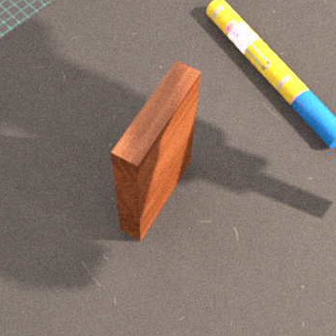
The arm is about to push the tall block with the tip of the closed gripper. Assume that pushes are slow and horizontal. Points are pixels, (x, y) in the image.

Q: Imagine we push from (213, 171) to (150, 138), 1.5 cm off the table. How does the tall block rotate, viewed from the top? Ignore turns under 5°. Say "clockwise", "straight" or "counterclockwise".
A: counterclockwise
